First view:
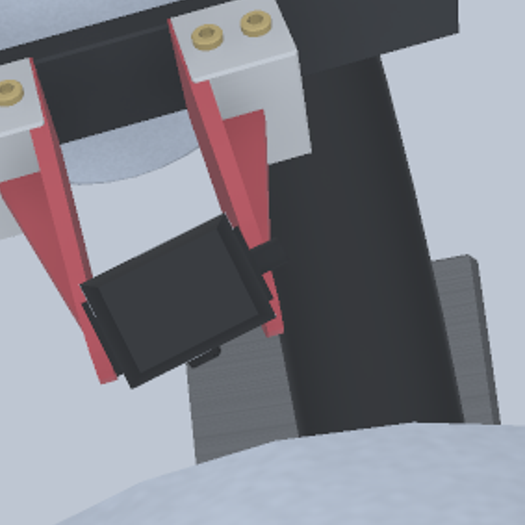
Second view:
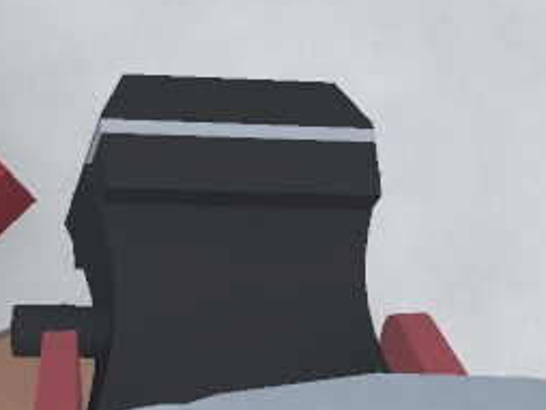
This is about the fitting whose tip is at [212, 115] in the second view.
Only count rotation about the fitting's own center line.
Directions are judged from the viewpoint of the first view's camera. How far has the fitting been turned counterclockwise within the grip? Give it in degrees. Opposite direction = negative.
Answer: 11
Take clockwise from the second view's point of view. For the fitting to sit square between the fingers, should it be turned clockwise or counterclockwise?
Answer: counterclockwise
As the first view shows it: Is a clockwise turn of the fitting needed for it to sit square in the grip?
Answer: yes
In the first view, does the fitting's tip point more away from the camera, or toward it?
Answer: toward
